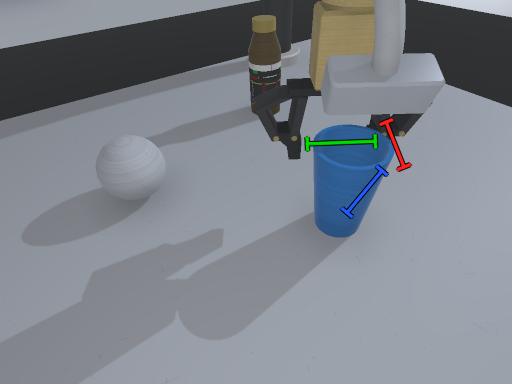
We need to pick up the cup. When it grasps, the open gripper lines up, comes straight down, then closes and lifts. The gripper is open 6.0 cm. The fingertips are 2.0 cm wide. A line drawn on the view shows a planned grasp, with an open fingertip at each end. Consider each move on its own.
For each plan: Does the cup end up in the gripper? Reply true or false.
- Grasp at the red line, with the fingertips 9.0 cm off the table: false
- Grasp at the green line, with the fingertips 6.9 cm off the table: false
